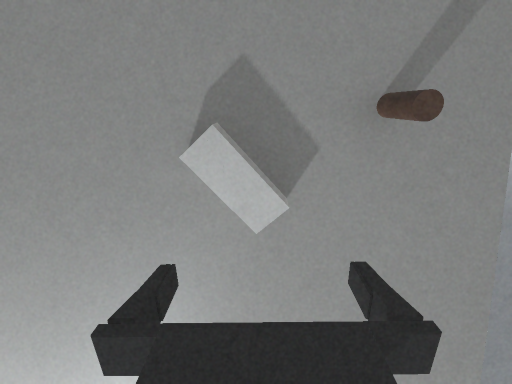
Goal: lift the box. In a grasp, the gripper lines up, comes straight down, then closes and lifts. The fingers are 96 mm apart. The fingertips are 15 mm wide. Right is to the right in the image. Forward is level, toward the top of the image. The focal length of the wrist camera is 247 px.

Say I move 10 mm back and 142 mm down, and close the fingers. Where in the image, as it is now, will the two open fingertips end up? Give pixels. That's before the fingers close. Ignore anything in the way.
[217, 199] and [303, 197]

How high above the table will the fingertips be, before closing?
7 mm

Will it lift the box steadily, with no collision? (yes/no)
yes

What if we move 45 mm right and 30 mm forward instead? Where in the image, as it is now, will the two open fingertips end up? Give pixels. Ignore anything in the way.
[257, 227] and [444, 223]

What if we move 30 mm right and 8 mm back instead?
[231, 287] and [400, 284]

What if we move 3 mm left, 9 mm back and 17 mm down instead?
[182, 268] and [333, 266]

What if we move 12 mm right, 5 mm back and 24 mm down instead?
[207, 256] and [353, 254]

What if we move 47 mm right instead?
[260, 275] and [433, 272]

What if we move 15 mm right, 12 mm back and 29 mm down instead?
[214, 262] and [354, 260]

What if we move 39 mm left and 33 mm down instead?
[136, 243] and [275, 241]

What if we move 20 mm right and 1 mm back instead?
[212, 276] and [384, 274]
